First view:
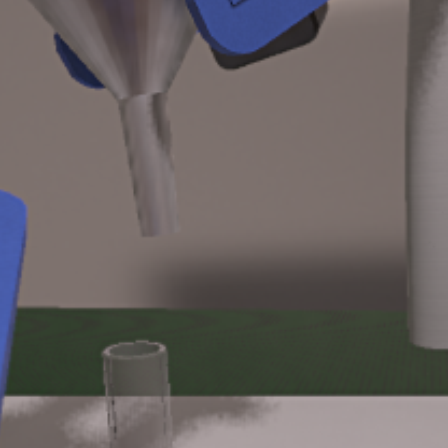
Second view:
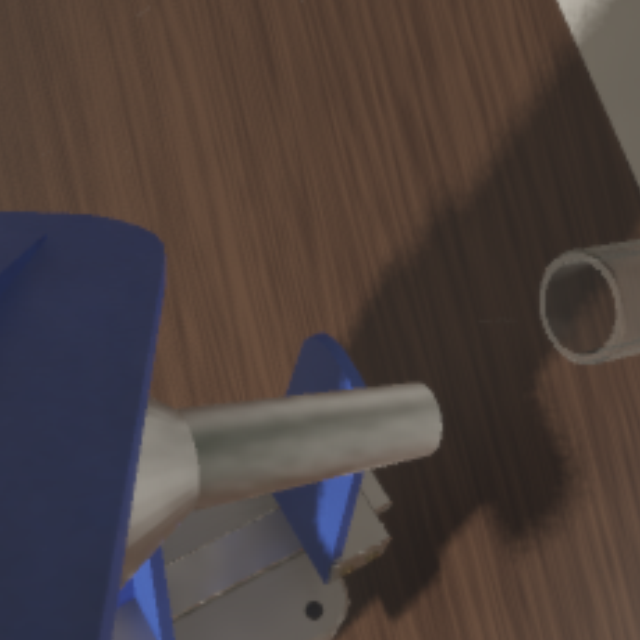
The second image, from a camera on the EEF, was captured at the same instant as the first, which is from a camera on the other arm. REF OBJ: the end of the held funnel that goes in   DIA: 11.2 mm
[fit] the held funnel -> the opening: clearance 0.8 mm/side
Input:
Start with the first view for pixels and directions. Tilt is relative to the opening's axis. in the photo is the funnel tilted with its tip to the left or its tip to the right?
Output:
right
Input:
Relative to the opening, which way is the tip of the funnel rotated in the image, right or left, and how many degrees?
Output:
Right, 4 degrees
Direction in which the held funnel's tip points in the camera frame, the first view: [0.14, 0.98, 0.16]
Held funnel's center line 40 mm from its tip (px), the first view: (136, 54)
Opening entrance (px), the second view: (578, 308)
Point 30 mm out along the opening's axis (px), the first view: (125, 226)
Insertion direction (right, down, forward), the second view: [0.86, -0.17, 0.49]
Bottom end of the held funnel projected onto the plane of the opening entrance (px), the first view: (168, 352)
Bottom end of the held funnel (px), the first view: (160, 233)
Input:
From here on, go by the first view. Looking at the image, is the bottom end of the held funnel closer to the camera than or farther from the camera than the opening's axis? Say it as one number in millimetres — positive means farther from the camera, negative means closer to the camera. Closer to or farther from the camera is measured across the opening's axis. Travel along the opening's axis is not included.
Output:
-5
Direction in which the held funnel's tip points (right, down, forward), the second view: [0.89, -0.12, 0.45]
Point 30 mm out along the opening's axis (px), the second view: (396, 343)
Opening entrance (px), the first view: (134, 349)
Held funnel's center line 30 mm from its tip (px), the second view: (186, 459)
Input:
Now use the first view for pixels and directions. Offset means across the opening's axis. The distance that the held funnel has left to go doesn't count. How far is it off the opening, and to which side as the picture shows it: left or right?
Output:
8 mm to the right
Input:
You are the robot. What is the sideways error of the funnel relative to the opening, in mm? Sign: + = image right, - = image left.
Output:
+8 mm
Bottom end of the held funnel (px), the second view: (420, 418)
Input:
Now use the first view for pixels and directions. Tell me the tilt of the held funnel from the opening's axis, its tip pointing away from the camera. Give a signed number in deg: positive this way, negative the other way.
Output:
1
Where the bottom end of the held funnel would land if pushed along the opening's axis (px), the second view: (587, 378)
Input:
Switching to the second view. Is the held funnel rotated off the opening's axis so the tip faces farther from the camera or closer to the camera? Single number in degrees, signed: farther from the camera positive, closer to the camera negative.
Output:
-3
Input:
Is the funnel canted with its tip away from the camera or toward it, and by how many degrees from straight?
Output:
Tip toward the camera, 3°
